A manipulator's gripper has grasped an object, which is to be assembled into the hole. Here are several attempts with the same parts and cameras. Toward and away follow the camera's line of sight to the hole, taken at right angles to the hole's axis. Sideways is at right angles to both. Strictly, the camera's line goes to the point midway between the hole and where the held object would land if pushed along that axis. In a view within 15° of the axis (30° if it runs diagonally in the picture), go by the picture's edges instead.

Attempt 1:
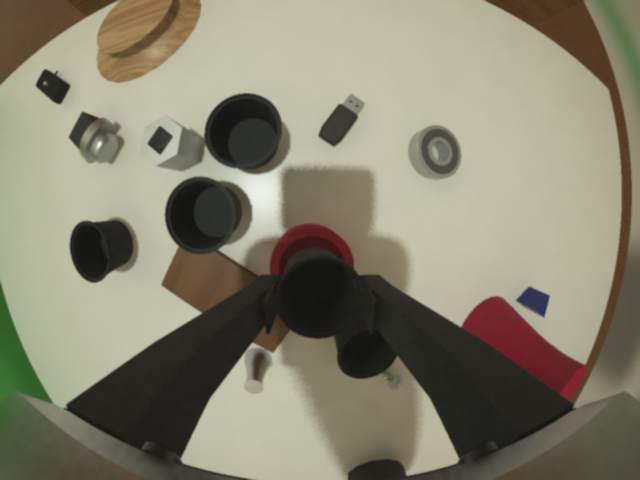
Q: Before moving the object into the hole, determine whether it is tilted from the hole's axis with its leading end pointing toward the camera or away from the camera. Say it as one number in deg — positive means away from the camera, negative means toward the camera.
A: 0
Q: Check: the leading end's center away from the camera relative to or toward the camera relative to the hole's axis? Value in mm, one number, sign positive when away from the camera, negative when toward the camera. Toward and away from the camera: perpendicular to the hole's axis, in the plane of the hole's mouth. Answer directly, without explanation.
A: 3.0
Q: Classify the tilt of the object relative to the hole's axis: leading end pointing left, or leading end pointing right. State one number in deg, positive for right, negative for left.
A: 0
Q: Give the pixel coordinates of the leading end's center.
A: [313, 276]

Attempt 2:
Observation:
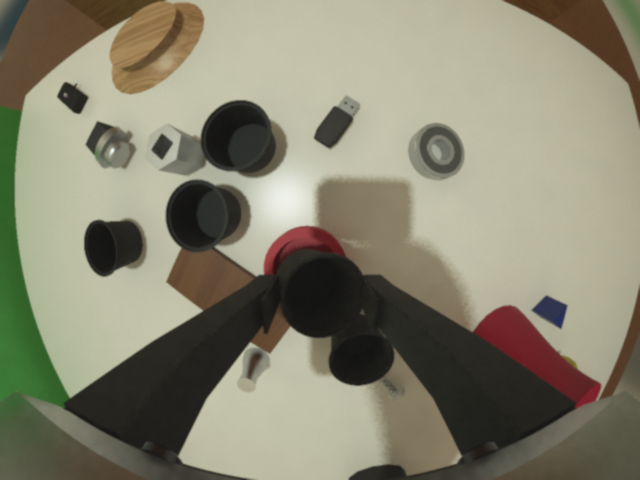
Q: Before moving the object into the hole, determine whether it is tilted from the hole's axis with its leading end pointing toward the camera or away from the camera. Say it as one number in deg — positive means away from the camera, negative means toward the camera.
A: 5
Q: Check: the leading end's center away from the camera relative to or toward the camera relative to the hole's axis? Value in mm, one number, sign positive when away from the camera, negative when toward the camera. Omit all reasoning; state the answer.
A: 3.3
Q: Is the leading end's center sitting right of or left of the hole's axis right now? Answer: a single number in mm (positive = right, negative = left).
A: 1.1
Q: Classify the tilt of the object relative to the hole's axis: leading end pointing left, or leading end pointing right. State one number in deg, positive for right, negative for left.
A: -18
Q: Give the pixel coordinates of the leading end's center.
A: [305, 278]

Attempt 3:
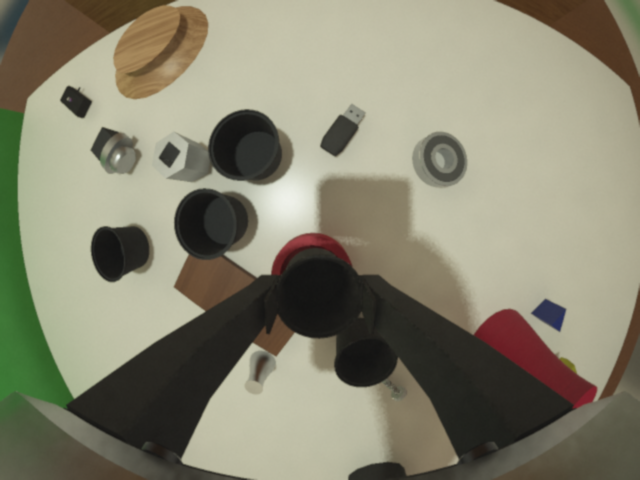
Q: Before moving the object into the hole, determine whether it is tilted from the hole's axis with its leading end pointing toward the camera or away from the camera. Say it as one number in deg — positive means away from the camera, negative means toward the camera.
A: 0
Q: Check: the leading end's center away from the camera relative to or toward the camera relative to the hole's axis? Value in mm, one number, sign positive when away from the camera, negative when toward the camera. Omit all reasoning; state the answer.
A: -2.5
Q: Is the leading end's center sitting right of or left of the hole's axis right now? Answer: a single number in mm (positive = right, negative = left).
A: 1.8
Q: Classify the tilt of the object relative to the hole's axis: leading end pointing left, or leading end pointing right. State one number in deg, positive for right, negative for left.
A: -5
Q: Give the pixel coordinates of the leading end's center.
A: [315, 277]

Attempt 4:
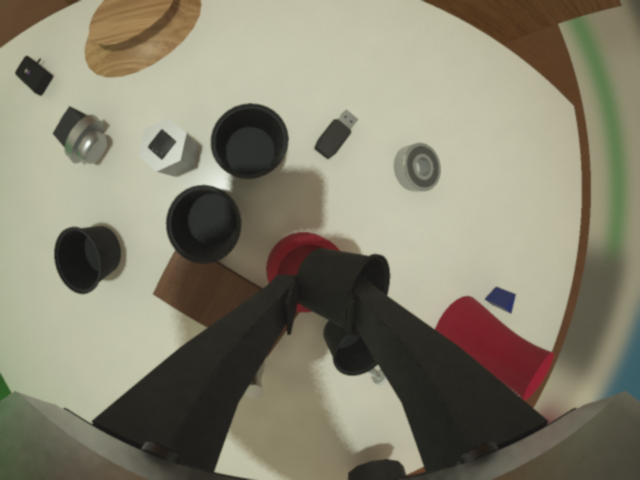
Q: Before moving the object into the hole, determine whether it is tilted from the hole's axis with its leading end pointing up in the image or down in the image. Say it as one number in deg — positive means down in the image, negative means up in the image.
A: -3
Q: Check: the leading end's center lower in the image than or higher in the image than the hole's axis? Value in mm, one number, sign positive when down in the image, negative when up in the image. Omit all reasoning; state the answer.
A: -4.4
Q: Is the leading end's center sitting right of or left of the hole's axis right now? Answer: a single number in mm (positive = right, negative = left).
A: 0.4
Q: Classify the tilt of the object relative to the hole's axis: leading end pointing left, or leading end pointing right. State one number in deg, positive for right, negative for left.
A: -33
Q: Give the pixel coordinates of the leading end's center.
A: [317, 278]

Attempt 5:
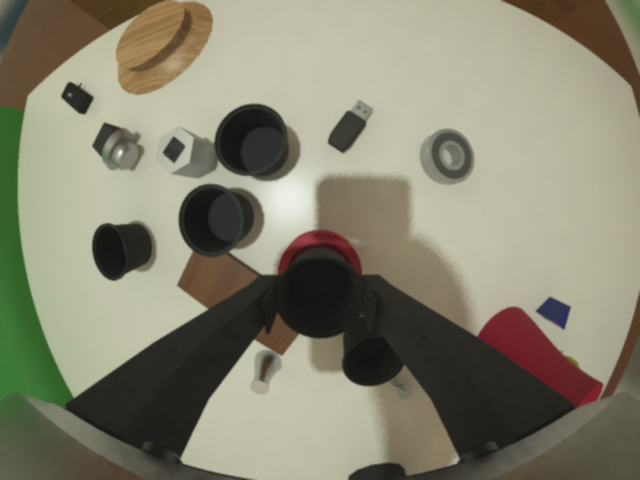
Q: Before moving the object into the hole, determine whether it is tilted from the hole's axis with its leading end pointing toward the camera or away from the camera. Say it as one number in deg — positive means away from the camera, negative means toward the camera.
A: 0
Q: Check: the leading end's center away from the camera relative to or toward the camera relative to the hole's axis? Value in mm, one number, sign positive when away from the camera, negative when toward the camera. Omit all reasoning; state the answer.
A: 0.0
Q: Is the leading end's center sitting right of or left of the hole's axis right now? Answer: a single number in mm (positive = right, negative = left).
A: 0.0
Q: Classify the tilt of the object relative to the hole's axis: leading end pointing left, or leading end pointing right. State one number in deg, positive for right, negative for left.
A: 0
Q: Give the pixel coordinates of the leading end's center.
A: [320, 277]

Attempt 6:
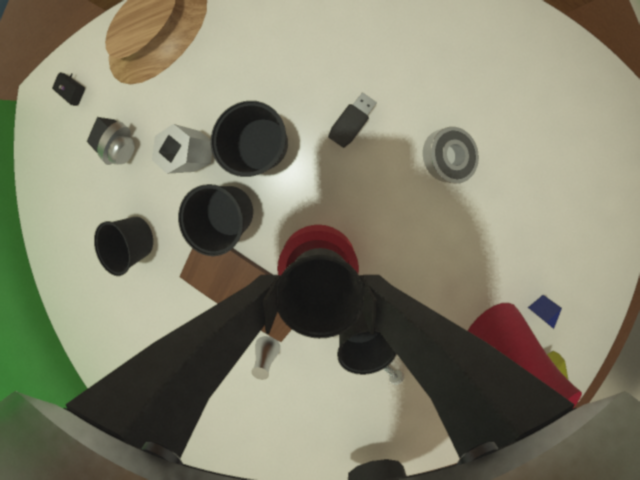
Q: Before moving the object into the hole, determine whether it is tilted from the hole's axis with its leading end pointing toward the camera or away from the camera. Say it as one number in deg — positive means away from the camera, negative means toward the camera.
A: 7
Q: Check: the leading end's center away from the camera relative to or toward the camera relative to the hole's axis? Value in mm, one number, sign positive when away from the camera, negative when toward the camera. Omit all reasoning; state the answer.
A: -0.4
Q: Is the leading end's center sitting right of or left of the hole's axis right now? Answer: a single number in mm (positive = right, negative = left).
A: 1.4
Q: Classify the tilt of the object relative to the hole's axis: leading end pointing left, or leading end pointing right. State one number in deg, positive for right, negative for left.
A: 0
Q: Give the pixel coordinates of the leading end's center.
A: [320, 277]

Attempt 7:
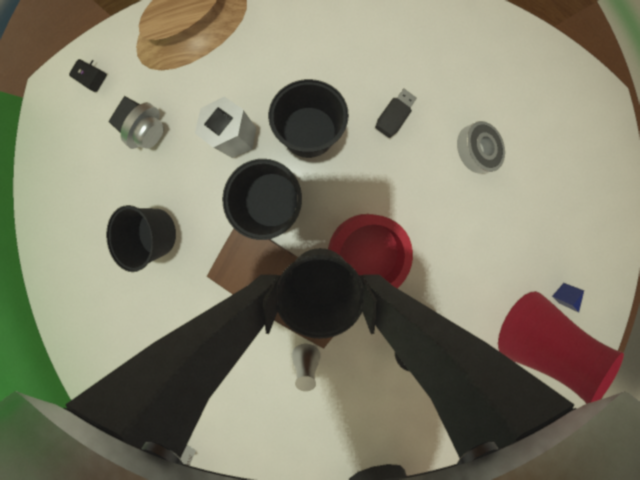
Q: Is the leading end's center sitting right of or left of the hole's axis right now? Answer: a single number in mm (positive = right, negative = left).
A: -33.9
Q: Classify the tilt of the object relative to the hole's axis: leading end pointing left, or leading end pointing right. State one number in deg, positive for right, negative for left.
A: 2
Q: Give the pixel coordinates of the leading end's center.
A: [320, 277]

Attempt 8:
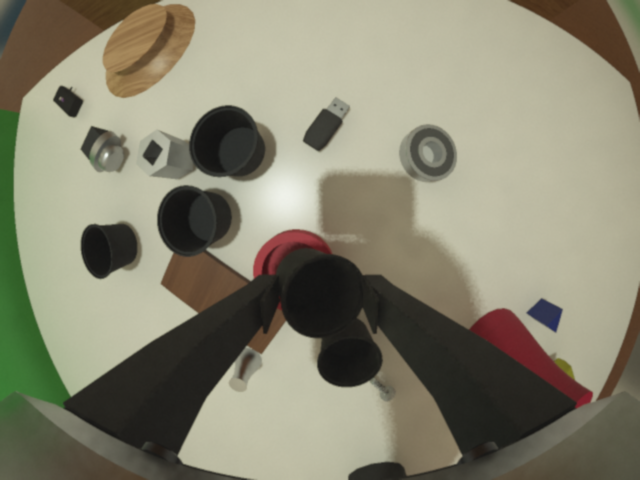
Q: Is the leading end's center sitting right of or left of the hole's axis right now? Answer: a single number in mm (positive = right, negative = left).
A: 7.1
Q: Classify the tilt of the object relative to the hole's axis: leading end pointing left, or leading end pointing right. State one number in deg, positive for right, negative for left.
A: -19
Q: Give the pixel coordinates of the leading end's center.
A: [305, 277]
